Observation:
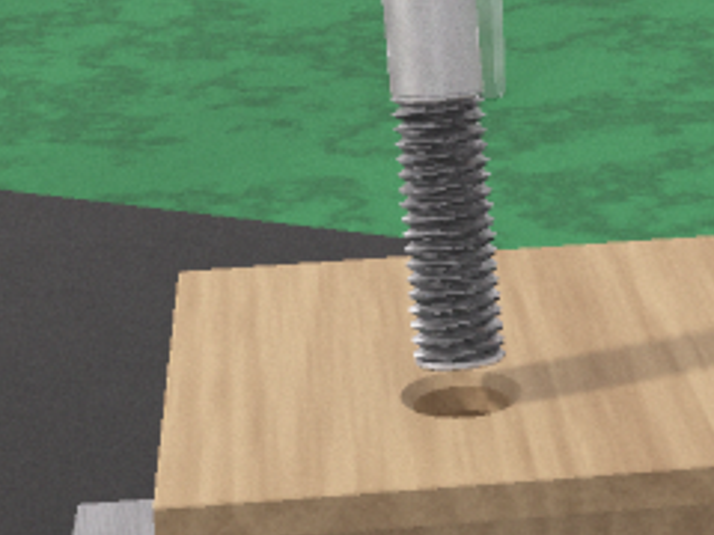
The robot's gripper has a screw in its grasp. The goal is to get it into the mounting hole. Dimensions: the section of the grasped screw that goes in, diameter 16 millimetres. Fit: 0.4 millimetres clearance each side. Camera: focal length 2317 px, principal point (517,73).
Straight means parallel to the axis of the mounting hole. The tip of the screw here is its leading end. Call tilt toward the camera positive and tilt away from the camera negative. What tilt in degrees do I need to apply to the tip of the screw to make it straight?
-10°
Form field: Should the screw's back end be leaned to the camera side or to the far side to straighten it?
The back end should be leaned 10° to the camera side.
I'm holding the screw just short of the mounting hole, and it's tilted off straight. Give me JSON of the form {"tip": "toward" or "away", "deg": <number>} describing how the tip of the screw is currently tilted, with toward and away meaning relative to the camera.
{"tip": "toward", "deg": 10}
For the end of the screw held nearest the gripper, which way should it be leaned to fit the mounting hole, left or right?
right
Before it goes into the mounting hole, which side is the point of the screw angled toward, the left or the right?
It's angled toward the right.
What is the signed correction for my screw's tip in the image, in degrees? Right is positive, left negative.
-2°
